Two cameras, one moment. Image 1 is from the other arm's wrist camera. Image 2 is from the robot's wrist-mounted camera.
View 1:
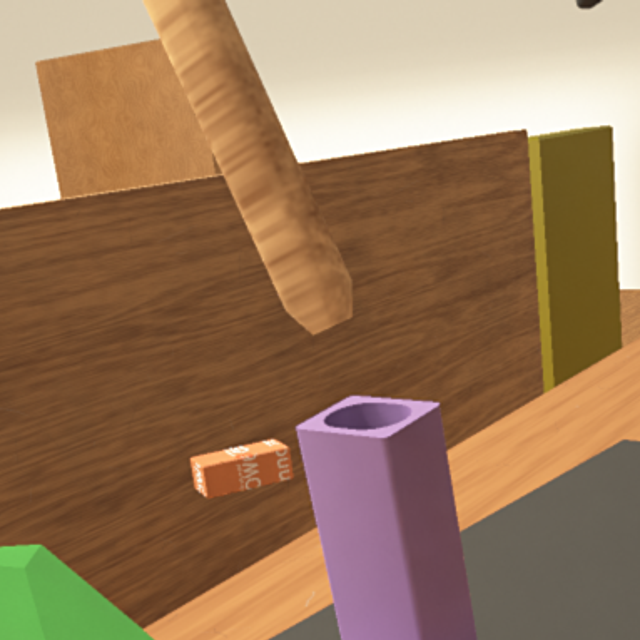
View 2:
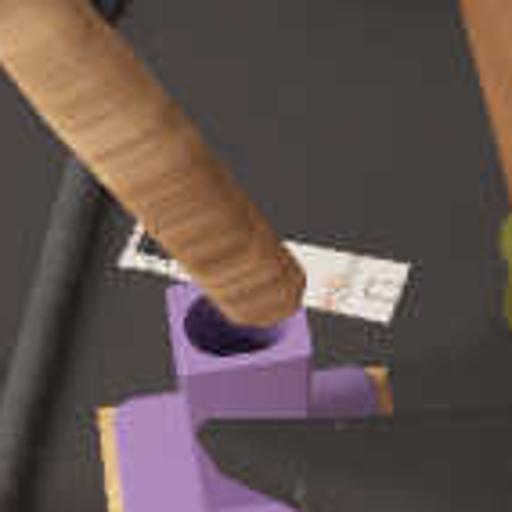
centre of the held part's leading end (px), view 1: [332, 326]
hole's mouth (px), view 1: [367, 415]
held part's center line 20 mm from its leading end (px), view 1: [262, 173]
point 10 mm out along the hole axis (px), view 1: [354, 344]
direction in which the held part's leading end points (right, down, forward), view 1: [0.41, 0.90, 0.14]
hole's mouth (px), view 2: [237, 320]
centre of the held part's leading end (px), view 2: [277, 307]
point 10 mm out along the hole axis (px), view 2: [233, 278]
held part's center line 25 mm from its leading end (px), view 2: [185, 199]
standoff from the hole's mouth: 15.1 mm
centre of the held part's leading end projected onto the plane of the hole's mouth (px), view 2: [279, 370]
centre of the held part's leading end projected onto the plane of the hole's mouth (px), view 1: [354, 439]
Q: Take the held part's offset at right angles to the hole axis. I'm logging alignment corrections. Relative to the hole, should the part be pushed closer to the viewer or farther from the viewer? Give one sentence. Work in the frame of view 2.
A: It should be pushed farther from the viewer.
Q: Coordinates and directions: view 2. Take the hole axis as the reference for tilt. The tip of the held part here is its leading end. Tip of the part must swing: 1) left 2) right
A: 1
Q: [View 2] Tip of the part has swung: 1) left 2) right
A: 2
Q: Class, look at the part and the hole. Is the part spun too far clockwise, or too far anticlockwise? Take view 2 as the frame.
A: anticlockwise
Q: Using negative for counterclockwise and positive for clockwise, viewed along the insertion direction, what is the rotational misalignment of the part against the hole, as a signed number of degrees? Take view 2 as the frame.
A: -4.4°
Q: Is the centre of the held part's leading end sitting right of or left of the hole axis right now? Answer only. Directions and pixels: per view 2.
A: right
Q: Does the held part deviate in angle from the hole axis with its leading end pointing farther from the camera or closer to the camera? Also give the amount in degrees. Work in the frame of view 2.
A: 1.1° farther
